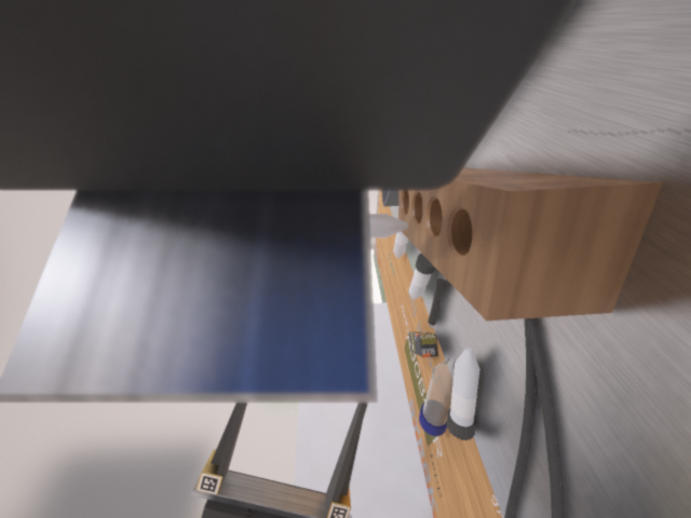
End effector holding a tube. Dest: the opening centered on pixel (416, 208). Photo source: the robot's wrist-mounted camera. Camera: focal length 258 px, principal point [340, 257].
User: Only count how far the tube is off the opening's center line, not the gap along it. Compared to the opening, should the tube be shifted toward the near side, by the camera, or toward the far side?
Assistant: Toward the near side, 4.6 mm.
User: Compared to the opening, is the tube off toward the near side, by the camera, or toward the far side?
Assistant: Toward the far side, 4.6 mm.
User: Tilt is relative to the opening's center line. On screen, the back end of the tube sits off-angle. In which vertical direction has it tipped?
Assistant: Up
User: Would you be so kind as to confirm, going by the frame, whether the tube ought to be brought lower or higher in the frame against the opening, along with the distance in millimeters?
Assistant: Higher, 8.9 mm
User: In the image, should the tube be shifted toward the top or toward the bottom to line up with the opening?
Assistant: Toward the top
